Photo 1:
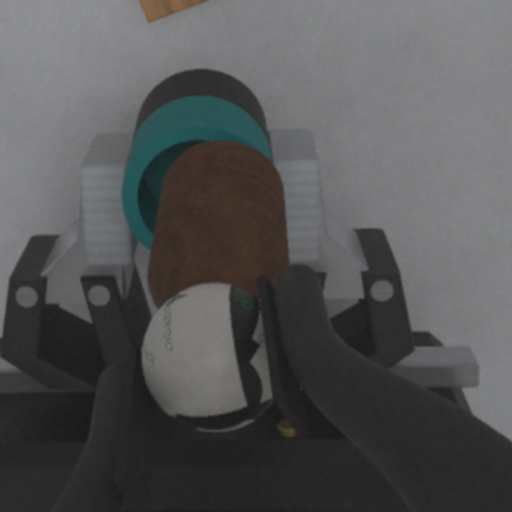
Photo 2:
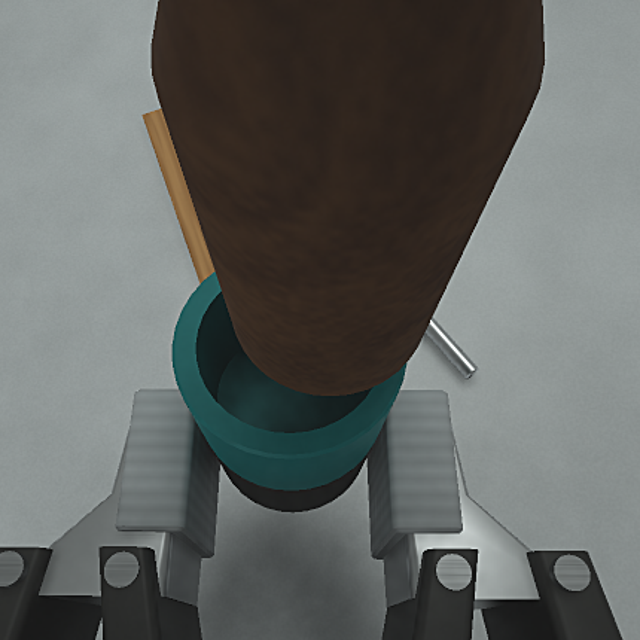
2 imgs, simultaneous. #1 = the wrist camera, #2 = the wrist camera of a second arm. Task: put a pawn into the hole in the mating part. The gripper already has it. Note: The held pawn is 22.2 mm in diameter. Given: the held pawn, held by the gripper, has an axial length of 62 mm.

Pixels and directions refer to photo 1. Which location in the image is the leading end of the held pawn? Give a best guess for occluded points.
(222, 195)
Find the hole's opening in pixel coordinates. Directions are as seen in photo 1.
(198, 198)
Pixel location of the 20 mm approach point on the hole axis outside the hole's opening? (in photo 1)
(196, 242)
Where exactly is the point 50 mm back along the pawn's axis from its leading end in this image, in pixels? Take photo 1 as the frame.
(215, 349)
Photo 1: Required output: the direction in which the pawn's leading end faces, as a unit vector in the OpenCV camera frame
[0.05, -0.39, 0.92]
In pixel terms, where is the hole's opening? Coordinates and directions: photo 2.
(289, 343)
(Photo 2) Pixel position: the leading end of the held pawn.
(329, 305)
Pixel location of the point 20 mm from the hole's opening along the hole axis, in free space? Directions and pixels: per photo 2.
(286, 232)
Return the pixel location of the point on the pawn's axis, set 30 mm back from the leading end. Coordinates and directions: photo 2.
(345, 47)
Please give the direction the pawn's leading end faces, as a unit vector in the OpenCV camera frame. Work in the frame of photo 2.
[0.03, 0.26, 0.97]
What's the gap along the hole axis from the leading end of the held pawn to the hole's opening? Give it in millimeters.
5.0 mm
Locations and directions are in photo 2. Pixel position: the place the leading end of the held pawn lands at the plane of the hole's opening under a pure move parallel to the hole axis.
(326, 327)
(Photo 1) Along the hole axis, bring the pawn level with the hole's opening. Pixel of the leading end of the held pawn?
(222, 185)
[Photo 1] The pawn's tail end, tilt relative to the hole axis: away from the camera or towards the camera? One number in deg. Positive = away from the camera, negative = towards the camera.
3.3
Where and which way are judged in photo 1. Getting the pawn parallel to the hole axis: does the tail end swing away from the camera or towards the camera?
towards
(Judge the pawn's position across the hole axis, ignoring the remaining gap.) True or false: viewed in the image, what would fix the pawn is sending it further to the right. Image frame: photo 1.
False
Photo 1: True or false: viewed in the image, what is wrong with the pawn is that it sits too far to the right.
True
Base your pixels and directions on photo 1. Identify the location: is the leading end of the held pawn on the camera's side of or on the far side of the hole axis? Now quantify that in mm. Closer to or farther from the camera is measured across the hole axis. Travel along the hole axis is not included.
camera's side, 2.5 mm
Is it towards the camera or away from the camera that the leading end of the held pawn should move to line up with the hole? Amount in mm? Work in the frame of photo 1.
away, 2.5 mm
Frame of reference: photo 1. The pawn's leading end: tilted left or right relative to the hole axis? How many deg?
right, 1.5 deg
